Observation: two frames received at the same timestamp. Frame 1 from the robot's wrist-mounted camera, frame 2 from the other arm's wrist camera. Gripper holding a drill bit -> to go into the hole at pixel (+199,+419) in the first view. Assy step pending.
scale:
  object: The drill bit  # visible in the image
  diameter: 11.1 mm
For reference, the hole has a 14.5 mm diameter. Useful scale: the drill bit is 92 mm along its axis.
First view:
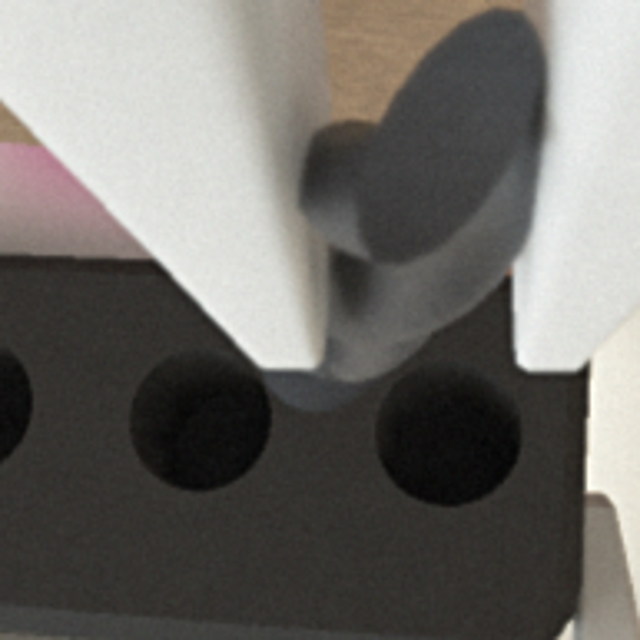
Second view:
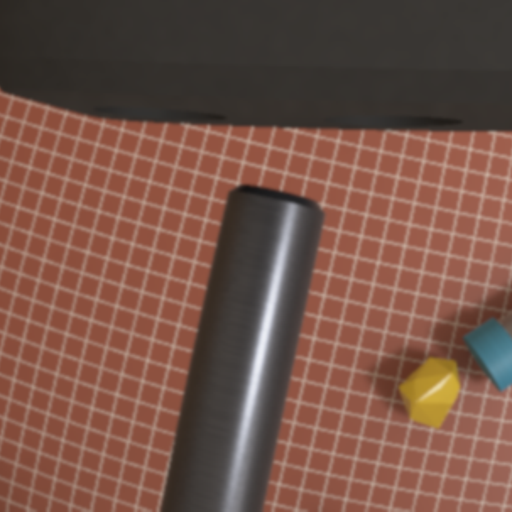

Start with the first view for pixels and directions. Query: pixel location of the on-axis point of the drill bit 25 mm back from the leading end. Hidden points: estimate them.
(333, 326)
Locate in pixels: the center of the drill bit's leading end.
(317, 354)
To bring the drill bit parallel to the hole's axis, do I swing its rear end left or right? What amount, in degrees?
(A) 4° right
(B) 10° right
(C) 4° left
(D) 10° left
D
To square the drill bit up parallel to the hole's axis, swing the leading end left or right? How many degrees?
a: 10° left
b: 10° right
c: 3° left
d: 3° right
b
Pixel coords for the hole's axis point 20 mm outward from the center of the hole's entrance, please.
(156, 379)
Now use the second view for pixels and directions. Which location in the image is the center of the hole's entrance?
(393, 121)
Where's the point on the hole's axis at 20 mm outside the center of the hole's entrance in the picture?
(389, 313)
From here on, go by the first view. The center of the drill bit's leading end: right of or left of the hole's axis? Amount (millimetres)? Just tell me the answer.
13 mm right
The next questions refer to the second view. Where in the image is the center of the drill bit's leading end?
(279, 193)
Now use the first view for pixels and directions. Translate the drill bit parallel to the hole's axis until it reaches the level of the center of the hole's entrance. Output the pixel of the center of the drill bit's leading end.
(326, 371)
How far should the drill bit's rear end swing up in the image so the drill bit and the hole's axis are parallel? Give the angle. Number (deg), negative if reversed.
+7
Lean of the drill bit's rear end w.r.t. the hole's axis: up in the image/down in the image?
Down
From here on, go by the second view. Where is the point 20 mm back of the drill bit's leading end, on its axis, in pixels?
(240, 369)
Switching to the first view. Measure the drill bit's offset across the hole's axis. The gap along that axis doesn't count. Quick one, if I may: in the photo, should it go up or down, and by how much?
Down, 5 mm
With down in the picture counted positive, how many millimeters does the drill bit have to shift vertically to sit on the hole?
5 mm
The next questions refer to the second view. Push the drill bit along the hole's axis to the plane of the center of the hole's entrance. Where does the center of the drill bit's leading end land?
(281, 122)
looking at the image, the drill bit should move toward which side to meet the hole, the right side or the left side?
the right side
